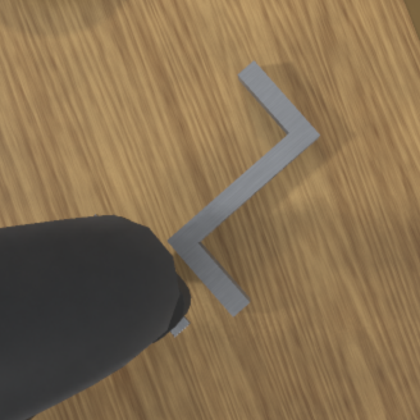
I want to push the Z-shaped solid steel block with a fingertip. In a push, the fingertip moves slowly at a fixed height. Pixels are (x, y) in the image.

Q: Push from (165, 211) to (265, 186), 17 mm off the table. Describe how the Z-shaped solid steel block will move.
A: It slides, and turns counterclockwise by about 10° (seen from above).
